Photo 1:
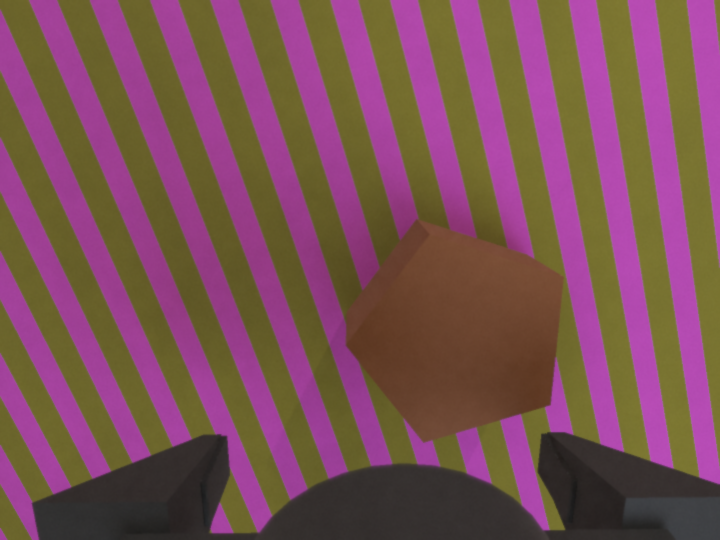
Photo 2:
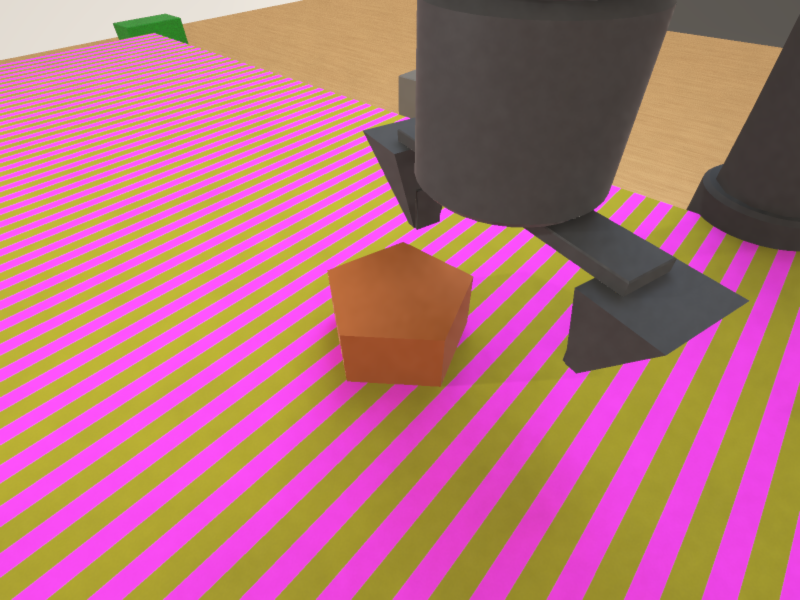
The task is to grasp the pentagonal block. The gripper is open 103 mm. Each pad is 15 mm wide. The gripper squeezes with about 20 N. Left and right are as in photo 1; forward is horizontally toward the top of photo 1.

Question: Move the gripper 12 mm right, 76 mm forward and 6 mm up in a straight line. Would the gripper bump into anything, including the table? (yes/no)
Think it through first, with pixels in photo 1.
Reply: Path of the gripper's tip: [384, 453] to [430, 229]
Height above the table: 44 mm to 50 mm
Nothing is in the way.
Answer: no
